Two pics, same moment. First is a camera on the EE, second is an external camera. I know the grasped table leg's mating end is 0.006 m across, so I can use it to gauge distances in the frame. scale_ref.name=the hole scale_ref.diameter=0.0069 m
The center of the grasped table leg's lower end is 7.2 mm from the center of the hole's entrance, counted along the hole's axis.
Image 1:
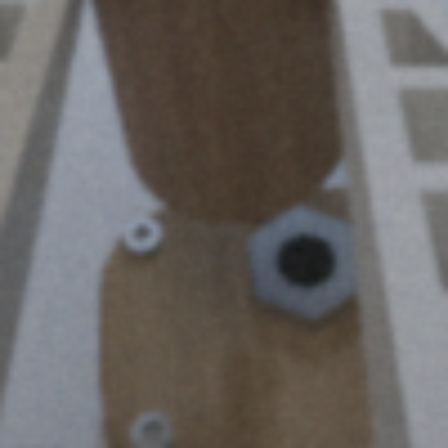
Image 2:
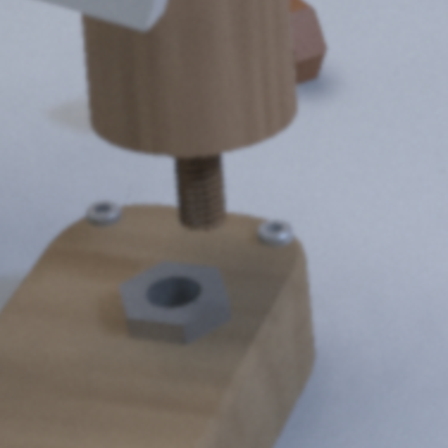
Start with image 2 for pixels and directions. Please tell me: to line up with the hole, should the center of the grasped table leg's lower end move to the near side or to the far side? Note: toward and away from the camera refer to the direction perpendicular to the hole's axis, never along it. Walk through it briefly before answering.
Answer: Image 2: tip at (203, 221), hole at (173, 292)
Image 1: tip at (255, 203), hole at (306, 260)
Let g be the gap along the axis, d the offset away from image 2's camera, and s the offset to the right in image 2
s ≈ 4.7 mm
In image 2 it looks 8.0 mm out along the axis: 0.83 g + 0.56 d - 0.01 s = 8.0
In image 1 it looks -5.6 mm across the axis (right is positive): -0.85 d - 0.52 s = -5.6
Solving: g = 7.2 mm, d = 3.7 mm
Answer: Near side
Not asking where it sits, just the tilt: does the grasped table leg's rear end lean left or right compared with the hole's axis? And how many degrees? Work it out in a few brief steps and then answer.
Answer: Tip at (203, 221)
20 mm back along its center line: (190, 66)
If it were straight, that would be at (185, 75)
The difference has a component of 6.3 px right
At about 8.66 px/mm, that's 6.3 / 8.66 = 0.7 mm
Its rear end leans asin(0.7 / 20) = 2° that way, so its tip points left
Answer: Right, 2°
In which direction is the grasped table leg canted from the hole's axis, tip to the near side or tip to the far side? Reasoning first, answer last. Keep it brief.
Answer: If it were straight, the grasped table leg would be seen about 58° from end-on
It's seen about 64° from end-on
Its rear end leans 64 - 58 = 6° to the far side, so its tip points to the near side
Answer: Near side
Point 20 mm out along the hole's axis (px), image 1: (305, 144)
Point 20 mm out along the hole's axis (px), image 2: (154, 150)
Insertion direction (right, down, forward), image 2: [0.04, 0.79, 0.61]
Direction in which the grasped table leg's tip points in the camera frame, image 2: [0.02, 0.85, 0.52]
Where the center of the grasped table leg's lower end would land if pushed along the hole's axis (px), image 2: (209, 270)
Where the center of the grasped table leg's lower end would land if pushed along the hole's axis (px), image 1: (257, 243)
